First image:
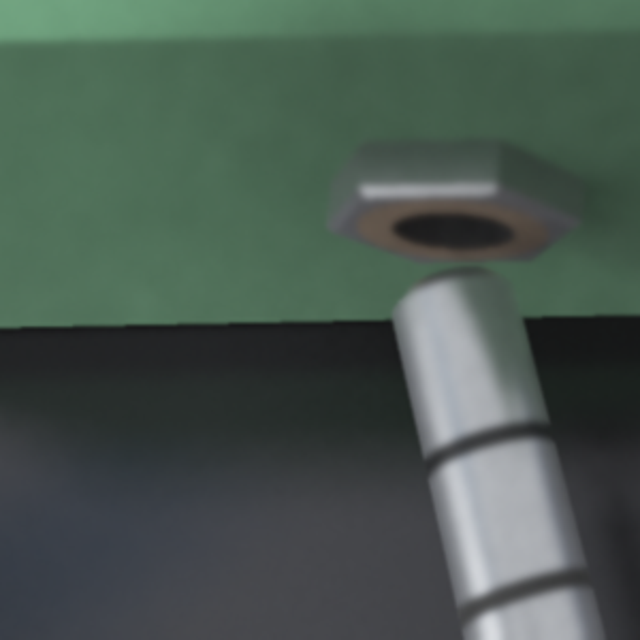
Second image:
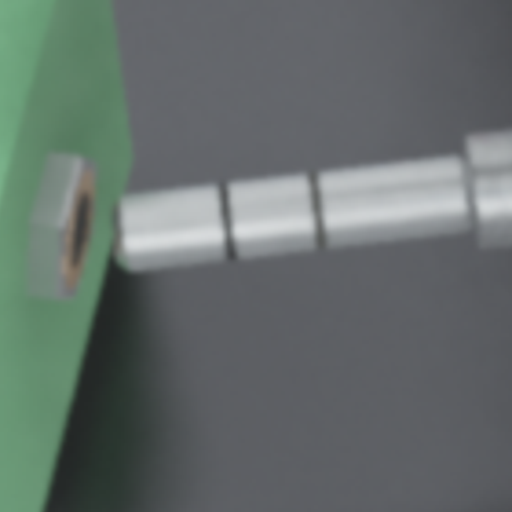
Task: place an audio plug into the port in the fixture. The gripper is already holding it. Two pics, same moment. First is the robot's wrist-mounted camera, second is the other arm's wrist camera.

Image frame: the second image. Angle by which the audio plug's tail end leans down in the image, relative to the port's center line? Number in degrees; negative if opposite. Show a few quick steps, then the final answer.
Tip at (114, 234)
30 mm back along its center line: (473, 192)
If it were straight, that would be at (472, 291)
The difference has a component of 98.7 px up in the image
At about 12.17 px/mm, that's 98.7 / 12.17 = 8.1 mm
Its tail end leans asin(8.1 / 30) = 16° that way, so its tip points down in the image
So: -16
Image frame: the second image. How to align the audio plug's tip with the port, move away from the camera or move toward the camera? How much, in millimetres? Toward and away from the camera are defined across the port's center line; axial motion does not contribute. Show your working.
The second image: tip at (114, 234), port at (79, 229)
The first image: tip at (449, 284), port at (453, 231)
Let g be the gap along the axis, d the offset away from the second image's camera, and s the offset downward in the second image
s ≈ 0.0 mm
In the second image it looks 3.0 mm out along the axis: 0.98 g + 0.19 d = 3.0
In the first image it looks 0.0 mm across the axis (right is positive): 0.68 d - 0.73 s = 0.0
Solving: g = 3.1 mm, d = 0.0 mm
So: 0.0 mm
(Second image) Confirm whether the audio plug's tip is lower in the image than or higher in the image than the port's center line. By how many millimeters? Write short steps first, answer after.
Tip at (114, 234), port at (79, 229)
Gap along the axis ≈ 3.0 mm
Pushed straight in, it lands at (79, 229)
Its miss has a component of 0.0 px up in the image
Scale that way ≈ 11.98 px/mm
Offset = 0.0 / 11.98 = 0.0 mm
So: 0.0 mm
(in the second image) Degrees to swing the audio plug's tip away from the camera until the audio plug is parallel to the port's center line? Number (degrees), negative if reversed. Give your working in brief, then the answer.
If it were straight, the audio plug would be seen about 80° from end-on
It's seen about 87° from end-on
Its tail end leans 87 - 80 = 7° away from the camera, so its tip points toward the camera
So: +7
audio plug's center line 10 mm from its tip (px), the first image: (493, 463)
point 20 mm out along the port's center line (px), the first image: (424, 619)
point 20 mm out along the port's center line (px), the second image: (314, 266)
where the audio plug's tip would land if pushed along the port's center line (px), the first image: (453, 231)
